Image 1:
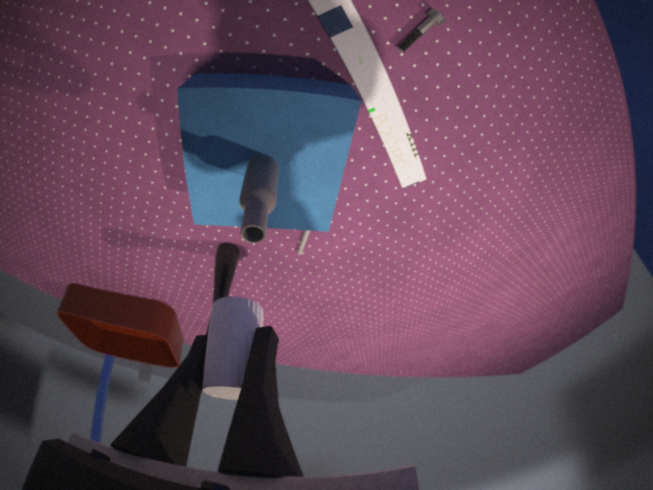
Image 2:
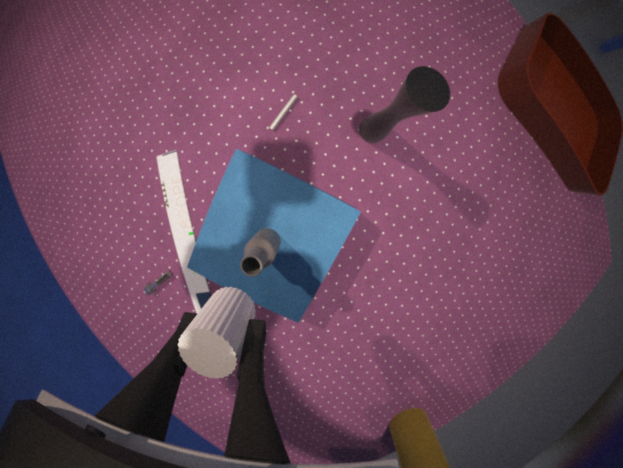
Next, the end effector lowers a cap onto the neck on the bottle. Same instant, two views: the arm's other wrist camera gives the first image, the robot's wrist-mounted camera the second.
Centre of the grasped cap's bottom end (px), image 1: (237, 310)
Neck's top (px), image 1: (253, 234)
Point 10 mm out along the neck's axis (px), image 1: (251, 250)
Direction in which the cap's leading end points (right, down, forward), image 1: [-0.09, -0.73, 0.67]
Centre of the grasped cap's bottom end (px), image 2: (232, 308)
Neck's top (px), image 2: (251, 266)
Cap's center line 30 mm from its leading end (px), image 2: (206, 354)
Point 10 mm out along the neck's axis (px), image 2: (246, 272)
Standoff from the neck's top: 41.1 mm
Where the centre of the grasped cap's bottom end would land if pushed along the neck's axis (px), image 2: (253, 273)
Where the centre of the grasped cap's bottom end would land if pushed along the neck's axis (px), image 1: (247, 229)
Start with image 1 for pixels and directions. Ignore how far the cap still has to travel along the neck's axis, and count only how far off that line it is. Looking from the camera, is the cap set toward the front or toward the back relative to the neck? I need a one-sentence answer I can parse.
It is set toward the front.
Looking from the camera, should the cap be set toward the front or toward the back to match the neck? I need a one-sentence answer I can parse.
It should be set toward the back.
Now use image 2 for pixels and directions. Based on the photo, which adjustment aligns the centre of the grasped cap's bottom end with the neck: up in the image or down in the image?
Up
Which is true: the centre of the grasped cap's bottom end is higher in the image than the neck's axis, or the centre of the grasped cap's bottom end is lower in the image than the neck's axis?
Lower
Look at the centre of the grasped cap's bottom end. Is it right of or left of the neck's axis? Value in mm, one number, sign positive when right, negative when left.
0.9
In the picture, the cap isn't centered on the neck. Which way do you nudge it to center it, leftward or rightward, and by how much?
Leftward, 0.9 mm
